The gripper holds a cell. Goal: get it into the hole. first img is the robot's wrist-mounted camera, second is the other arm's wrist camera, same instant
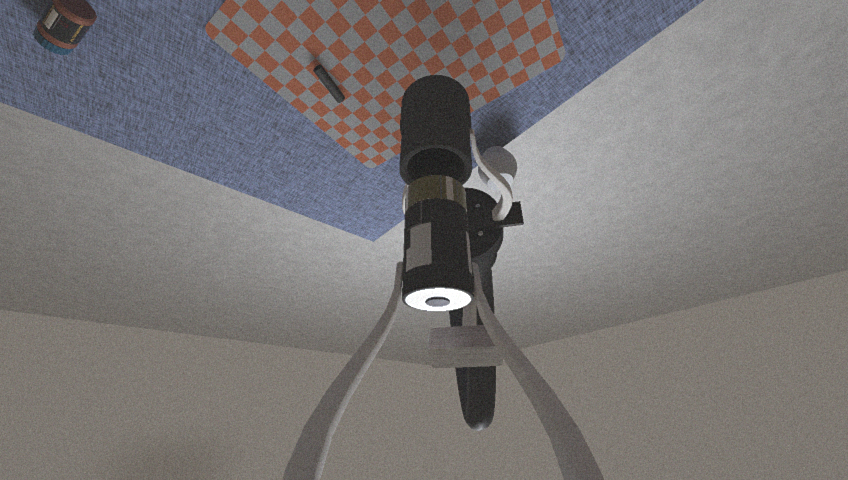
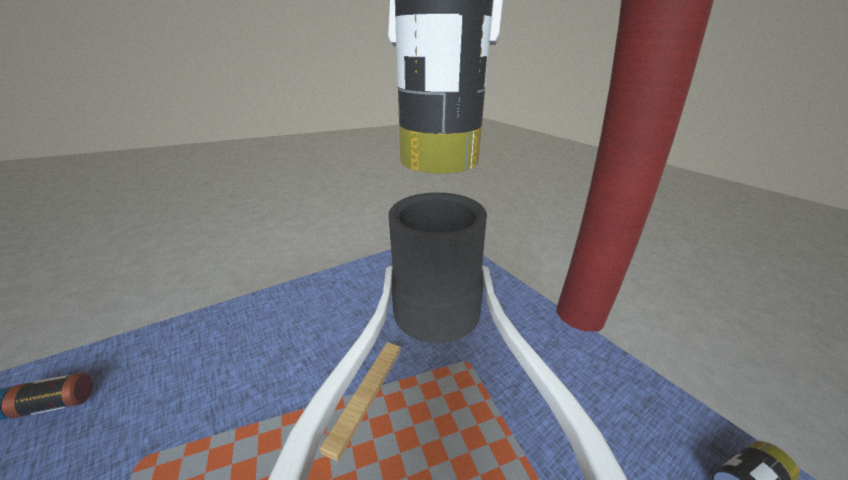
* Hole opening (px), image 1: (435, 171)
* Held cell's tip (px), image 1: (435, 194)
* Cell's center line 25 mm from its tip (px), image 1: (436, 233)
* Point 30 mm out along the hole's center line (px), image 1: (435, 212)
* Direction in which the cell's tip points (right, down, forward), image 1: [0.00, -0.87, 0.50]
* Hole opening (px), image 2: (437, 211)
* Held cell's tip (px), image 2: (439, 160)
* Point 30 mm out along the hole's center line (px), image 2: (437, 143)
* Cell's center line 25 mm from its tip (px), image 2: (441, 96)
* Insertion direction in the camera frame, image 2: [0.02, 0.85, 0.52]
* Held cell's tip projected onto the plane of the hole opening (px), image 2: (438, 206)
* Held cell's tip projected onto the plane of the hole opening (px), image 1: (435, 165)
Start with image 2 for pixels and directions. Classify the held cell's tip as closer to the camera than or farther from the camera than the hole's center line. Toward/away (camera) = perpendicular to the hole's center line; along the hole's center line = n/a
Farther
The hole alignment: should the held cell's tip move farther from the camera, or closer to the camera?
Closer
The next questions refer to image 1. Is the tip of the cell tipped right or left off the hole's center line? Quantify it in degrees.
1° left
